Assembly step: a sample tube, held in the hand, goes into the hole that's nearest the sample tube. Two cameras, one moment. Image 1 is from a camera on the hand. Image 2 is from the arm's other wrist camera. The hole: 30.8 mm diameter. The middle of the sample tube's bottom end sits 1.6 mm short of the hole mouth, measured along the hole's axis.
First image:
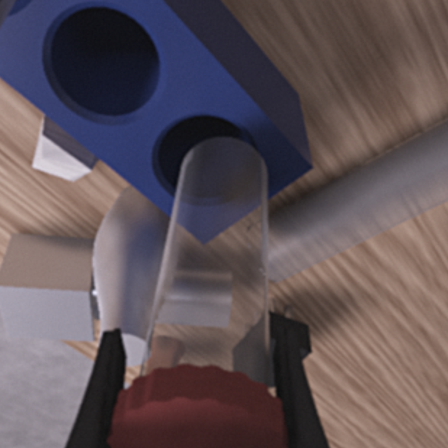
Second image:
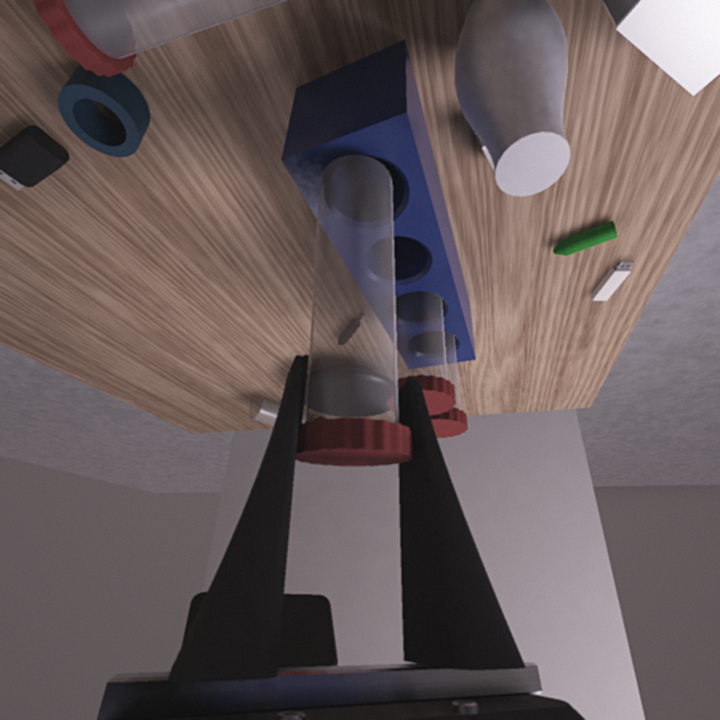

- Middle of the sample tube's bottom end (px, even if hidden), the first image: [223, 176]
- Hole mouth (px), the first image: [205, 162]
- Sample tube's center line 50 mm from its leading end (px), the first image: [214, 273]
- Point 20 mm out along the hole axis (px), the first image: [205, 201]
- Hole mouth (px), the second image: [366, 195]
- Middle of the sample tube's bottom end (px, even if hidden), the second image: [355, 184]
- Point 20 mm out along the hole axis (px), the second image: [364, 231]
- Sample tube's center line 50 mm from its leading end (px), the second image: [354, 294]
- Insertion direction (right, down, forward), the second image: [0.04, -0.89, 0.45]
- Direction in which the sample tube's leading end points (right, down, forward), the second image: [0.01, -0.93, 0.36]
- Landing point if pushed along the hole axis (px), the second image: [356, 181]
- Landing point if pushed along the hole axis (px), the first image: [223, 173]

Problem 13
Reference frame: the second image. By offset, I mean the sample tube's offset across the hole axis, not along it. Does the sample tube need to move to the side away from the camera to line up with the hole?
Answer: Yes

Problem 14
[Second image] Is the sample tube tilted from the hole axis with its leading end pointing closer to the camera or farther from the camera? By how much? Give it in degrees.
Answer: Closer, 6 degrees

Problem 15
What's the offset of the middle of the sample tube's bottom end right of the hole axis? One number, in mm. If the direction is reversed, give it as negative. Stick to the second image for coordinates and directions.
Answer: -4.5

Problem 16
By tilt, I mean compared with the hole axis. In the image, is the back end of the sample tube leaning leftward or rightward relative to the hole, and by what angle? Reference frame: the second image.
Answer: Rightward, 2°

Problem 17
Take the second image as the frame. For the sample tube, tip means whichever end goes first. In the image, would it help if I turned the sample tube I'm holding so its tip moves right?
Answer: Yes

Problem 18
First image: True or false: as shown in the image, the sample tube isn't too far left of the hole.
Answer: True

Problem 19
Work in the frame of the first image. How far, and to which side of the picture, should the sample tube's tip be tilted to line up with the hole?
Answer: 4° to the left

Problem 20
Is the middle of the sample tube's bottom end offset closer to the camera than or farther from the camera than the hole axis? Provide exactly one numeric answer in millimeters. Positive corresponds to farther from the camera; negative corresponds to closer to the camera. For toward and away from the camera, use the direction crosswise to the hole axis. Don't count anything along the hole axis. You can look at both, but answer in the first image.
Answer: +4.3

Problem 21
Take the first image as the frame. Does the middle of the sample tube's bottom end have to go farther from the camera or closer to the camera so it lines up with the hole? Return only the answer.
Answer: Closer
